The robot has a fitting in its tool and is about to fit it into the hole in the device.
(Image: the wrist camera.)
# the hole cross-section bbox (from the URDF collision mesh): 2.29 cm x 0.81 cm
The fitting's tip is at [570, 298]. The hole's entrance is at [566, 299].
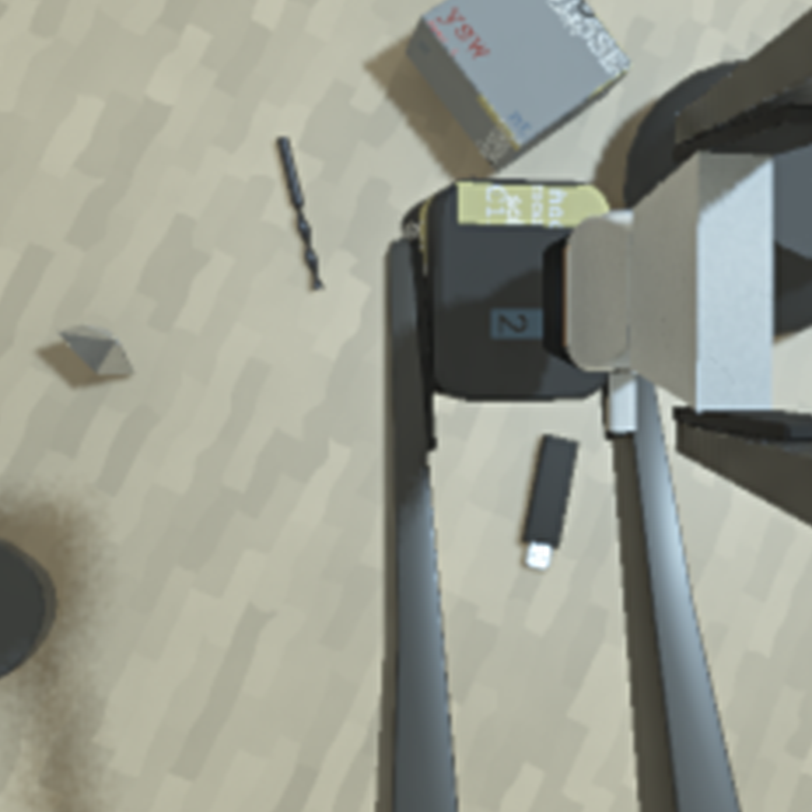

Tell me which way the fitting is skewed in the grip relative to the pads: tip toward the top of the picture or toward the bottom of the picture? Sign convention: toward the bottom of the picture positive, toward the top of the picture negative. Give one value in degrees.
0
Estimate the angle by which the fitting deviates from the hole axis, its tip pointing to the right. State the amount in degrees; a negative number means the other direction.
0
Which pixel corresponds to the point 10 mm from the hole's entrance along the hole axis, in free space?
[581, 298]
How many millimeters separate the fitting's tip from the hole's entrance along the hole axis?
Can't tell exactly from nearly end-on: about 0 to 23 mm. A look from the side would help.
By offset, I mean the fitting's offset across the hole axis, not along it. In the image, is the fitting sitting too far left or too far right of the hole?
Left
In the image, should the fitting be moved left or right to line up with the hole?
Right
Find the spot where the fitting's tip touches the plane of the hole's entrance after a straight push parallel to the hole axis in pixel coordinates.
[560, 299]
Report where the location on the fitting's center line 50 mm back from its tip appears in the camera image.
[668, 288]
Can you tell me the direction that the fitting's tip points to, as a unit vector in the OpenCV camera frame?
[-0.28, 0.01, 0.96]
